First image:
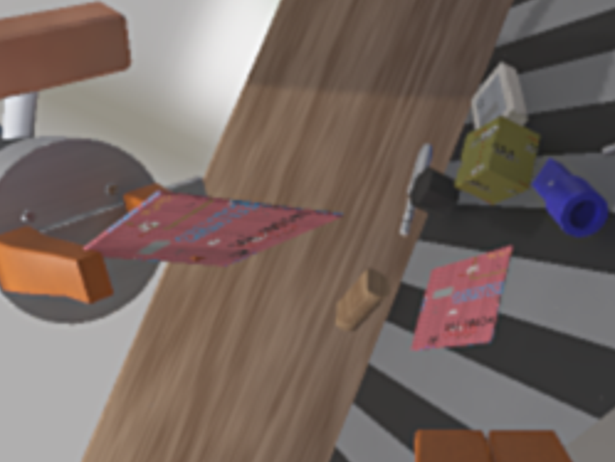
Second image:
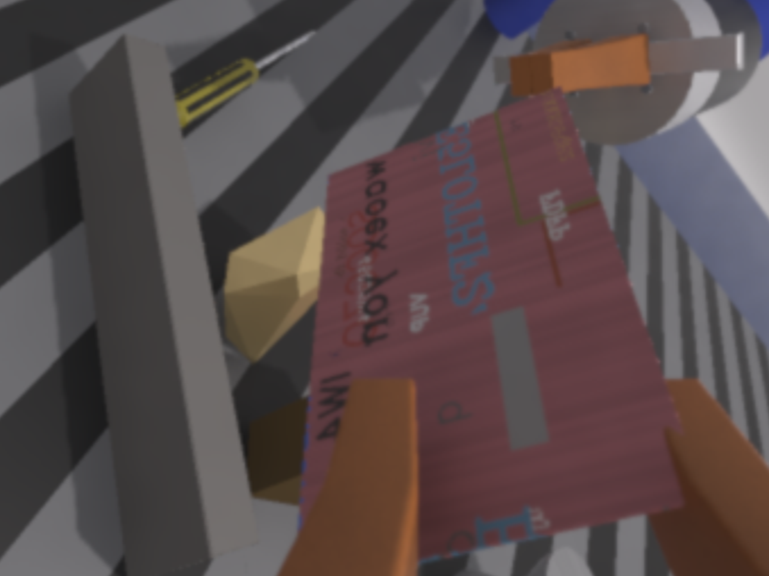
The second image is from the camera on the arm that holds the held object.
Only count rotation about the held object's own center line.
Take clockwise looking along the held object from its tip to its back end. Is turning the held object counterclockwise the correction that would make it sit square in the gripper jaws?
Yes
